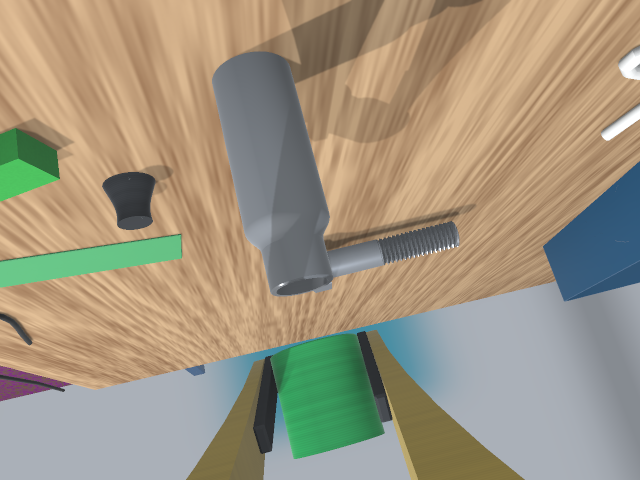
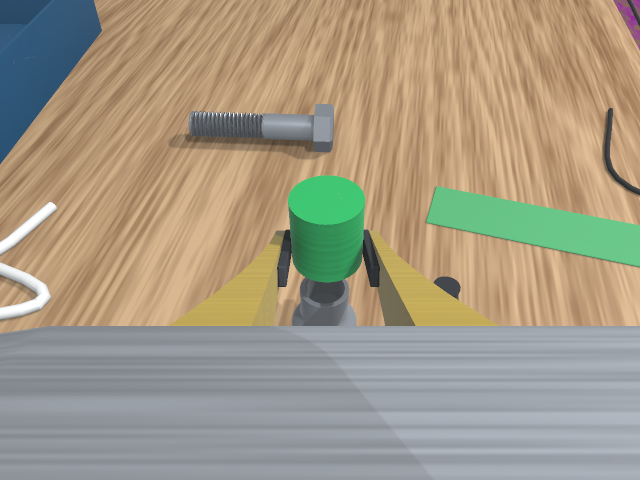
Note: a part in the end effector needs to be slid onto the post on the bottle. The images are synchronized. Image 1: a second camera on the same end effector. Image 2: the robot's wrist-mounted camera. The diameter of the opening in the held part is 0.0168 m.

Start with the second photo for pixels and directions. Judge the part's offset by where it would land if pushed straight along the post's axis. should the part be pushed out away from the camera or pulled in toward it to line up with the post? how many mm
pushed out away from the camera, 0.7 mm
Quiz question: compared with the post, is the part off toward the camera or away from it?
Toward it
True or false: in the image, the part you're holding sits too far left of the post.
False
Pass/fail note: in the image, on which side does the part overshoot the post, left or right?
Right
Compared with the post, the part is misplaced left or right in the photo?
Right
